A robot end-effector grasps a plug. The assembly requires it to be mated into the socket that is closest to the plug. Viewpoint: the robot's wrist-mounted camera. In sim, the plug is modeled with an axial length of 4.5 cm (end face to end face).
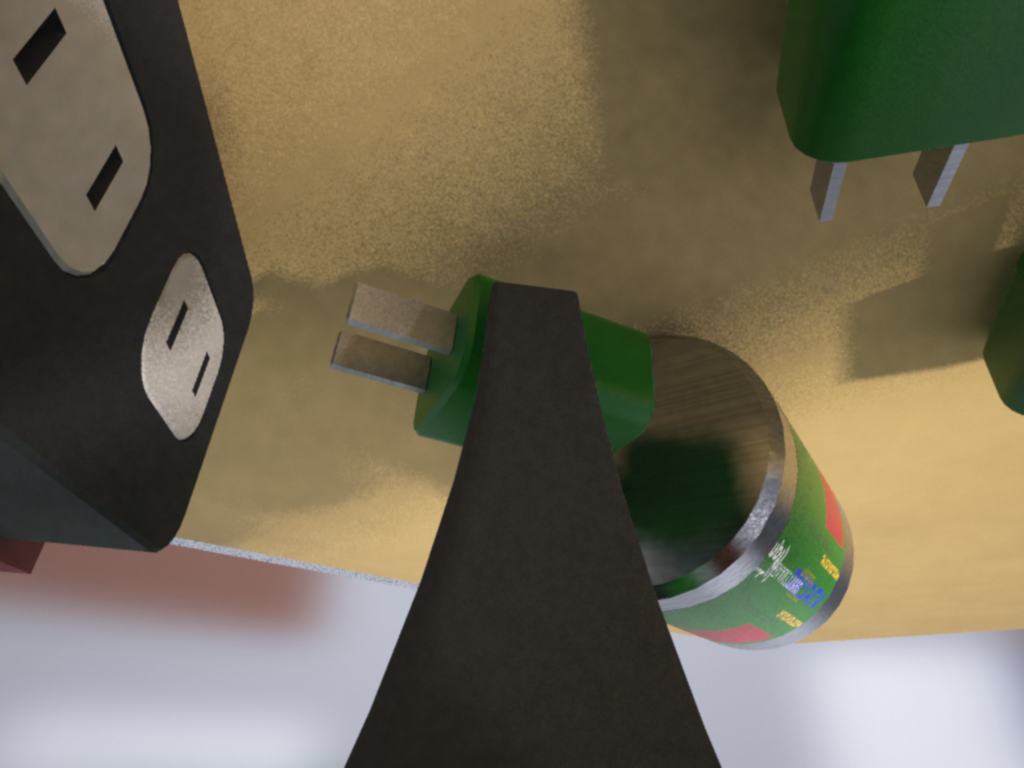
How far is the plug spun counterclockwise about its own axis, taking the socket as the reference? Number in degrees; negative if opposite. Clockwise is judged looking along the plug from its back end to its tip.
-1
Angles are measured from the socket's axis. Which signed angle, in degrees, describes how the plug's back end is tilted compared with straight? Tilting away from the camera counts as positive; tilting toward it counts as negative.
+10°
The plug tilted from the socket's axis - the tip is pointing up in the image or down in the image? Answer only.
up
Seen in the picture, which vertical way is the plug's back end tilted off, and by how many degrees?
Down, 8°
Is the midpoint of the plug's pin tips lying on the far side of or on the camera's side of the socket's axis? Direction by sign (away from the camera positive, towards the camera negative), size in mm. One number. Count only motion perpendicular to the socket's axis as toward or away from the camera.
1
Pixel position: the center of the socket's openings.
(190, 351)
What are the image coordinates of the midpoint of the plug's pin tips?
(341, 326)
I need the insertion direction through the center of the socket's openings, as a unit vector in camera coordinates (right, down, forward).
[-0.98, -0.15, -0.16]
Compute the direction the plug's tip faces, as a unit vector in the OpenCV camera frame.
[-0.91, -0.27, -0.32]
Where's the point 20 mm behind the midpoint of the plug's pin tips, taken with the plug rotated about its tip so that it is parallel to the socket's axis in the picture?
(478, 348)
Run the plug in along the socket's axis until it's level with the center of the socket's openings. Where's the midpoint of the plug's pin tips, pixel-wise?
(198, 303)
